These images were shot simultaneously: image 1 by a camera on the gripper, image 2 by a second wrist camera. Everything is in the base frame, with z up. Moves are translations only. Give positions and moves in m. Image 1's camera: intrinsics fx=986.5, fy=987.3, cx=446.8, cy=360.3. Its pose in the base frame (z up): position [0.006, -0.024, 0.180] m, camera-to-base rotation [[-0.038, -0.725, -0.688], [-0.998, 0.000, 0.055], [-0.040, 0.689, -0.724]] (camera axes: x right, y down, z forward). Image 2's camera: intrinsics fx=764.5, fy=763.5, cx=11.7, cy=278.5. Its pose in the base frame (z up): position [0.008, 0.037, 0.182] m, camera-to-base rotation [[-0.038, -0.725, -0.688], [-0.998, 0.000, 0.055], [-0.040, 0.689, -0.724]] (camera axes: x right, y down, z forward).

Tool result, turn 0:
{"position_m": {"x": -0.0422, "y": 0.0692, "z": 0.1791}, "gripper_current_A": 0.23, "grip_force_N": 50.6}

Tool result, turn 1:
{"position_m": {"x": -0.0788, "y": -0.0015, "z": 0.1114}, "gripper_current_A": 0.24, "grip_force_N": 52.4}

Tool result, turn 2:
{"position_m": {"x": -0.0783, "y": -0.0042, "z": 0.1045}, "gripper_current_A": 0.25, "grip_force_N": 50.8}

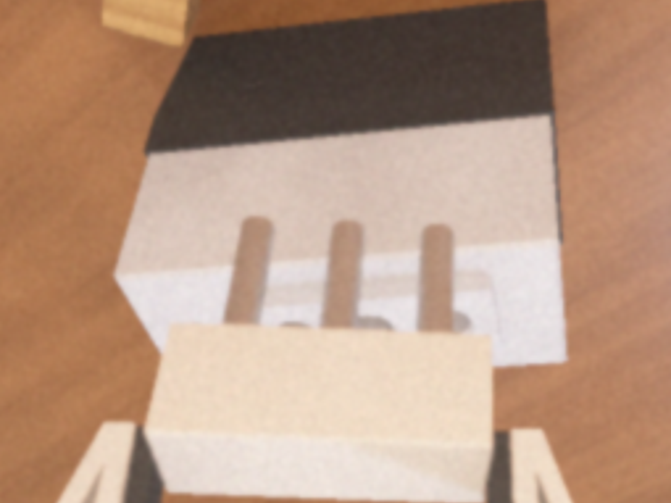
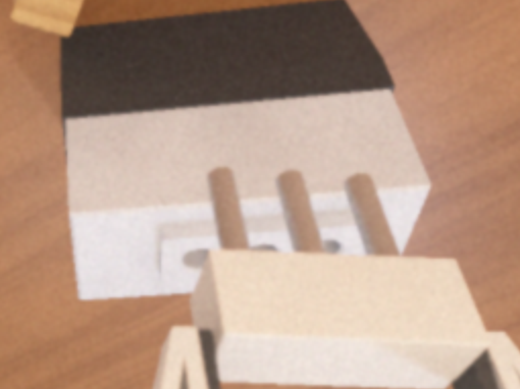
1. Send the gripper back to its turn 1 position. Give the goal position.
{"x": -0.0788, "y": -0.0015, "z": 0.1114}
